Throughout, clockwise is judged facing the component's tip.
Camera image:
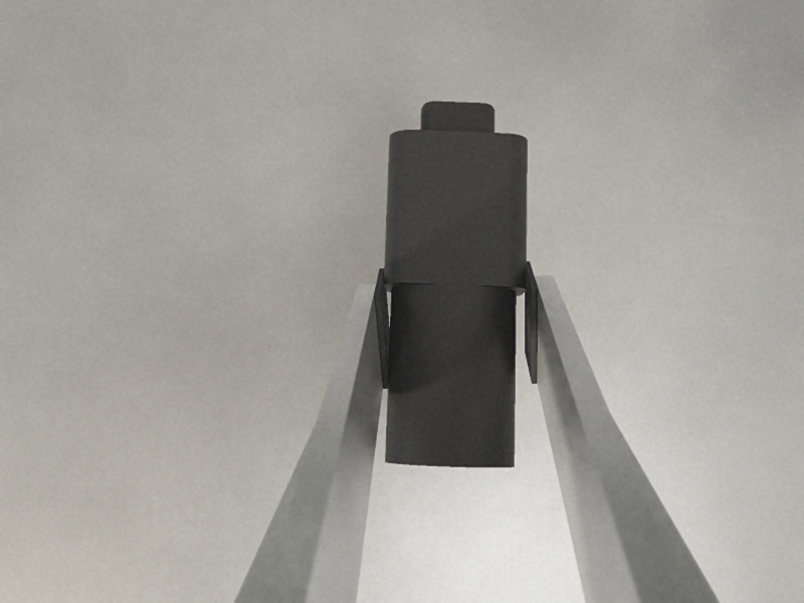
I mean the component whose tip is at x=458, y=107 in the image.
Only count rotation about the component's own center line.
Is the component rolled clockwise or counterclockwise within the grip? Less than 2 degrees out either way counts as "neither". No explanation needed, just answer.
counterclockwise
